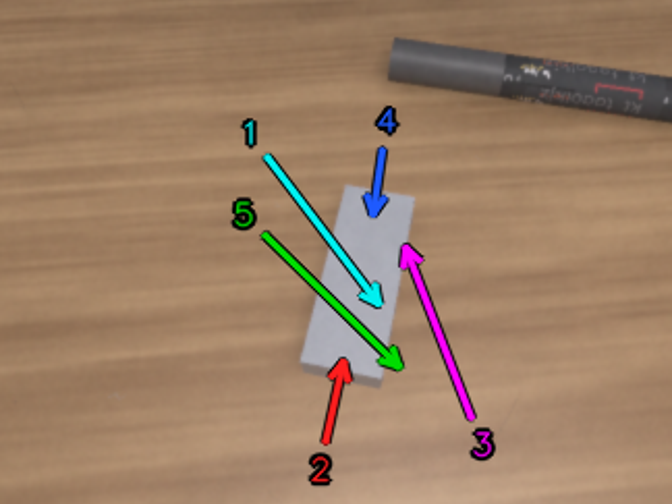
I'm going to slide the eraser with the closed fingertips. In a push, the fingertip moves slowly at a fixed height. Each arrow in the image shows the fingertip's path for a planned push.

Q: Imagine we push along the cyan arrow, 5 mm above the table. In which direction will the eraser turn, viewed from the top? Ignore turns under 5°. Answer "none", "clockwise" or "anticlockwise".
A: clockwise
